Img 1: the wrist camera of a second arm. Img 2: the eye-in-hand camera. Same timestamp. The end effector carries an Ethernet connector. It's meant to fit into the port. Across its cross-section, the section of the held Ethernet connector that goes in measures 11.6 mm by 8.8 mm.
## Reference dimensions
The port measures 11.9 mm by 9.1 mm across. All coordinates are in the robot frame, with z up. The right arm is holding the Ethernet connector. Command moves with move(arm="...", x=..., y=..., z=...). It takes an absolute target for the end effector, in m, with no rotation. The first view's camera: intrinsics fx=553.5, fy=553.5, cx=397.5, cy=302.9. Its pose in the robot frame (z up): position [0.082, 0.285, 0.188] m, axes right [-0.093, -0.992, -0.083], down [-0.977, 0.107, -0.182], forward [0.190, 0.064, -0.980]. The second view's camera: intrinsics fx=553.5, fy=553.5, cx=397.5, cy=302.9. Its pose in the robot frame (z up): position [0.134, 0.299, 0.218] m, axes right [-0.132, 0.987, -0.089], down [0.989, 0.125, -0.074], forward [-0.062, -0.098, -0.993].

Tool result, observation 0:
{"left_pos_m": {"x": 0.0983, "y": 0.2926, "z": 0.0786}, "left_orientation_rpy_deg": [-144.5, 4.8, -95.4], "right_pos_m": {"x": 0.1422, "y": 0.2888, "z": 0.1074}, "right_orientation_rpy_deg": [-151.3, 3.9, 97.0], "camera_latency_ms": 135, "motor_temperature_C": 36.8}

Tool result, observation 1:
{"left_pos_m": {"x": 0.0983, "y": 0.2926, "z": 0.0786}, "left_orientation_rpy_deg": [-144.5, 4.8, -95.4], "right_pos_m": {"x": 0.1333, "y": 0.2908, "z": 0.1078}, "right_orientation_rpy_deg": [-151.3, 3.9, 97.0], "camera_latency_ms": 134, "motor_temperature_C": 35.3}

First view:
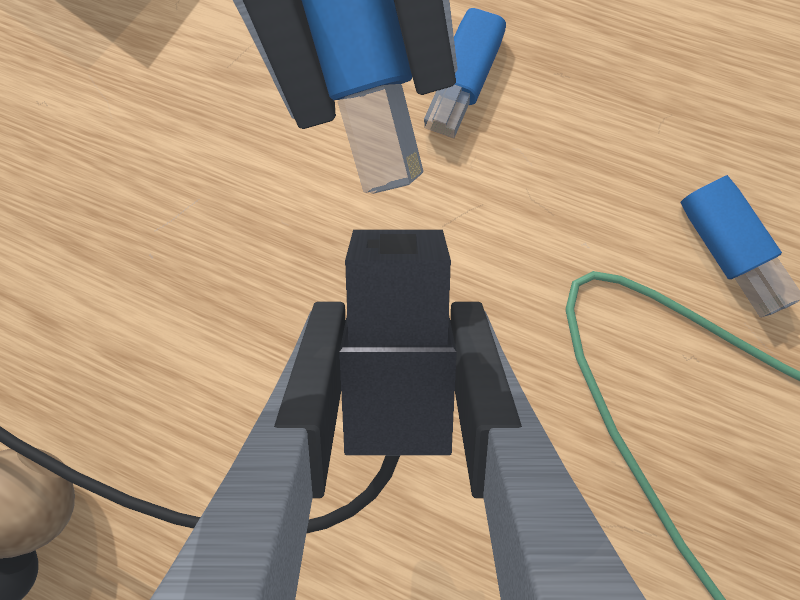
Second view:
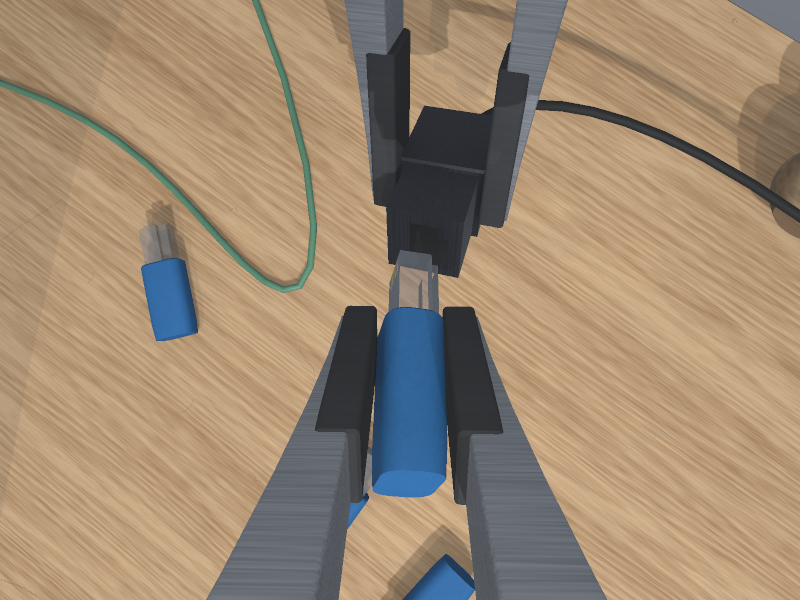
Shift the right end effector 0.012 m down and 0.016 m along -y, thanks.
move(arm="right", x=0.1333, y=0.2748, z=0.0958)
